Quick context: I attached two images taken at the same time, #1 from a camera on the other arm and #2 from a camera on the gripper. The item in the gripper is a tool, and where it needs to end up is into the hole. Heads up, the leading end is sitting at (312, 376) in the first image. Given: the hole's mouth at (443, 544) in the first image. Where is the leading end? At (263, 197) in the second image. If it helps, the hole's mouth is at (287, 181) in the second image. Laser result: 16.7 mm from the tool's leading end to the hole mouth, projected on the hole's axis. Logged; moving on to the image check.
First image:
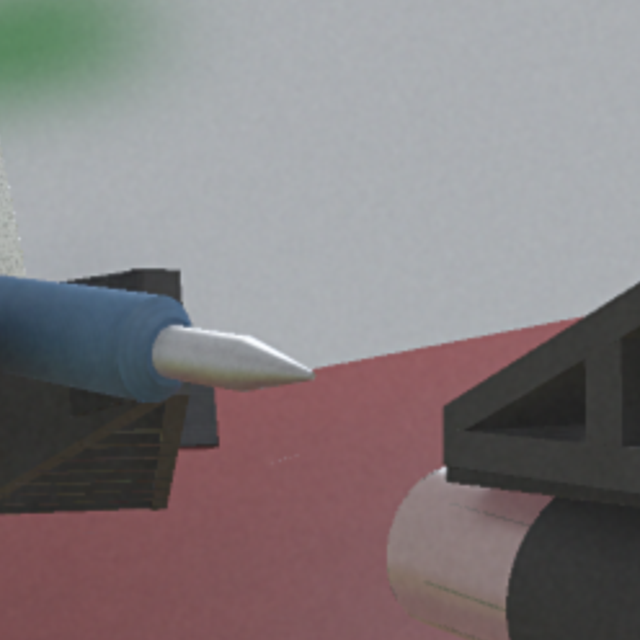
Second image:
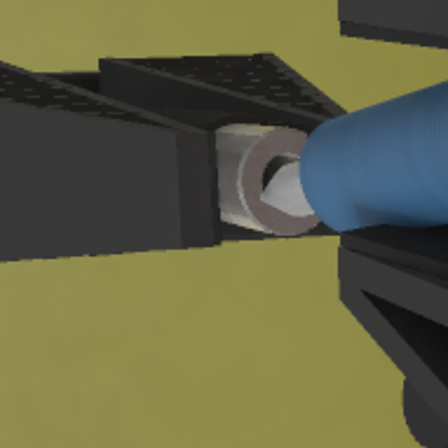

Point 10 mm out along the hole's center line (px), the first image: (358, 517)
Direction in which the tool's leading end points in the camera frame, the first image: [0.62, 0.09, -0.78]
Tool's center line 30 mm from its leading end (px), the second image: (411, 161)
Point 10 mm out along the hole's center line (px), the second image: (328, 188)
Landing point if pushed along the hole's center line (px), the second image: (199, 185)
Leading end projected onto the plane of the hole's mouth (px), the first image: (450, 403)

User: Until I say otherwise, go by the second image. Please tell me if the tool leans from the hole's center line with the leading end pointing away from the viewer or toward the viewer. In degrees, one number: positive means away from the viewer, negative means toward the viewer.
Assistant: 2.9

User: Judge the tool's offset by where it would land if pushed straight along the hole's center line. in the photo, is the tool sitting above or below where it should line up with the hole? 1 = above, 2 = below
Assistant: 2

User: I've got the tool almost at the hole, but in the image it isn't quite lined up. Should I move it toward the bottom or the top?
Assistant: top

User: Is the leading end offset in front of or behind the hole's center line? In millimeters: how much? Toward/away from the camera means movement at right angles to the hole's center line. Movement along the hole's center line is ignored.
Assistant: In front, 11.3 mm

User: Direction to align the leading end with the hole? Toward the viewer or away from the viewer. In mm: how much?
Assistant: Away, 11.3 mm

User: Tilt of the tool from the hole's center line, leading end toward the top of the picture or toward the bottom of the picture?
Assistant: Down
